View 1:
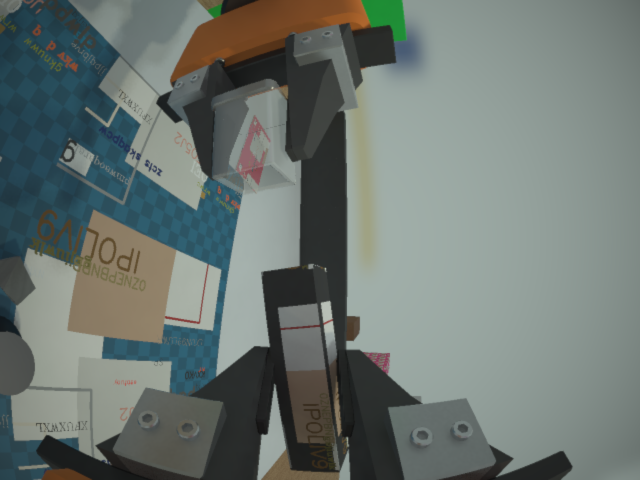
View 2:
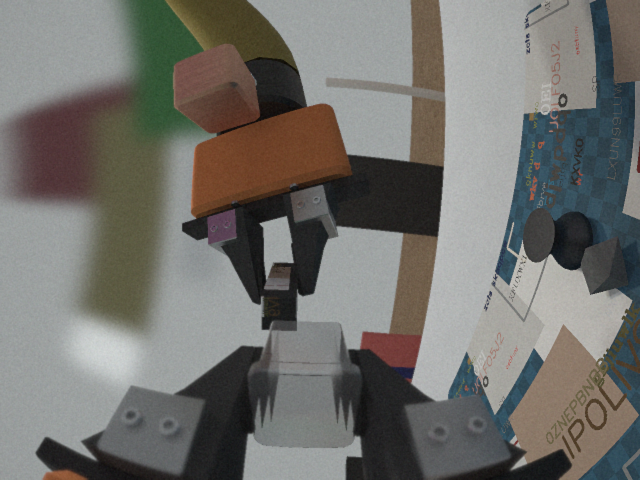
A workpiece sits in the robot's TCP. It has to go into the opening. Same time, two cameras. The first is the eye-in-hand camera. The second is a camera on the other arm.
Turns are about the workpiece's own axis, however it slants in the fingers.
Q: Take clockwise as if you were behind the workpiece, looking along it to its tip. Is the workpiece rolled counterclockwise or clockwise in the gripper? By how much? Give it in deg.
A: Counterclockwise, 17 deg
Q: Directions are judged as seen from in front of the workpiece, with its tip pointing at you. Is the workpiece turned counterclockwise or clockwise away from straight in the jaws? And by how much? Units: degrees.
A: Clockwise, 17 deg
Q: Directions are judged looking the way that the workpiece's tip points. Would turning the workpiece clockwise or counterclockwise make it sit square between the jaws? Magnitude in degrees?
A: Clockwise, 17 deg
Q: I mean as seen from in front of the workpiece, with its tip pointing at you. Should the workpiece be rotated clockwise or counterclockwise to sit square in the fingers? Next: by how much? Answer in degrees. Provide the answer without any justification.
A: Counterclockwise, 17 deg
